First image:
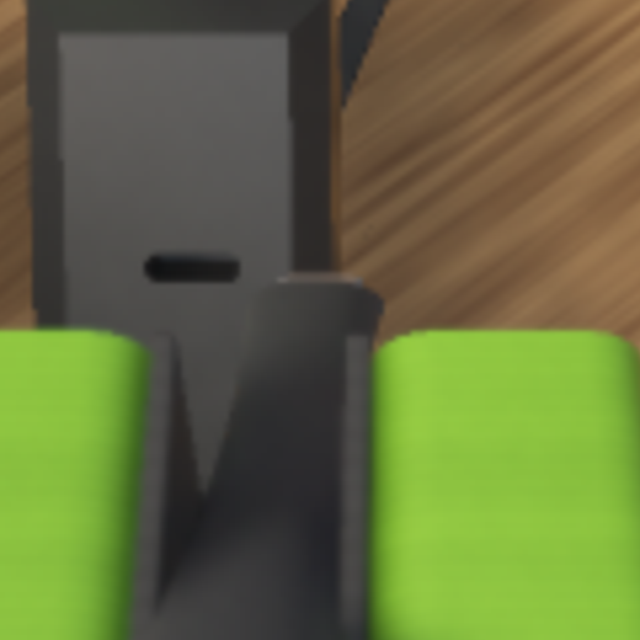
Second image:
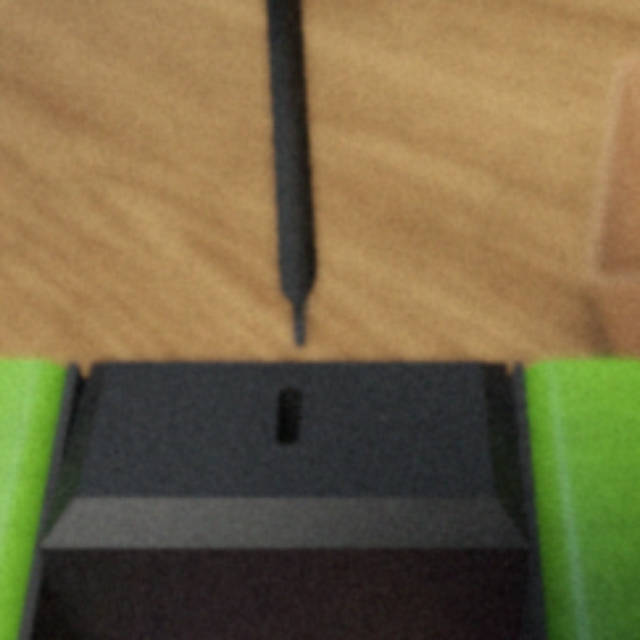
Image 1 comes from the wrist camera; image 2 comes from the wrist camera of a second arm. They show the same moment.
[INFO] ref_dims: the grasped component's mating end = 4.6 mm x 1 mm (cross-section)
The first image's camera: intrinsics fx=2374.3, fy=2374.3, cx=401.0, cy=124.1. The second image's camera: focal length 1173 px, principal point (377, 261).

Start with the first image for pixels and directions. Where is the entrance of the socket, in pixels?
(192, 268)
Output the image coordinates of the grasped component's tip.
(320, 282)
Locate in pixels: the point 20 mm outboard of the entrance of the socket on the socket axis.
(150, 356)
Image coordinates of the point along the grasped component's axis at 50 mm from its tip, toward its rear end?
(255, 599)
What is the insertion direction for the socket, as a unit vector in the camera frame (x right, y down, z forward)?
[0.01, -0.15, 0.99]
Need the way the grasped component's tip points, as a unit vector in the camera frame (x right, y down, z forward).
[0.01, -0.15, 0.99]
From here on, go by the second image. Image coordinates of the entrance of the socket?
(289, 415)
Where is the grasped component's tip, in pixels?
(301, 331)
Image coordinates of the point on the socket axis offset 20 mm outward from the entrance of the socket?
(272, 168)
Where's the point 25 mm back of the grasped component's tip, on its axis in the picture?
(284, 10)
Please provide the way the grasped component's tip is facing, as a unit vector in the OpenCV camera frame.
[0.00, 0.78, 0.63]
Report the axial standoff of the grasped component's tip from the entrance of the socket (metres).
0.0012 m
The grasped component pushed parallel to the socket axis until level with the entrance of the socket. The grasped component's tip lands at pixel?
(302, 343)
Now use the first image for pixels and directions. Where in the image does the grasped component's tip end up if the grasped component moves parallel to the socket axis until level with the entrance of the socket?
(321, 277)
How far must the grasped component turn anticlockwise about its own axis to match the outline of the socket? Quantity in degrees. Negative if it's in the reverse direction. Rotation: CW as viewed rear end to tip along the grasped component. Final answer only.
0
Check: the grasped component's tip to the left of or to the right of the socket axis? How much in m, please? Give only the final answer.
right, 0.0071 m
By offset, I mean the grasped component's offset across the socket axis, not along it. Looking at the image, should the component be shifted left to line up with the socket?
Yes
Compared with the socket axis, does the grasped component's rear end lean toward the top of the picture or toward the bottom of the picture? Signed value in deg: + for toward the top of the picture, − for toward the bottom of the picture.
0
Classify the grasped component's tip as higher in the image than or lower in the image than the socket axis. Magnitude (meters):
lower, 0.0005 m
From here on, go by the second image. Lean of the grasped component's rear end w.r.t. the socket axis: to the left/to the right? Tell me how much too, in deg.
0 deg
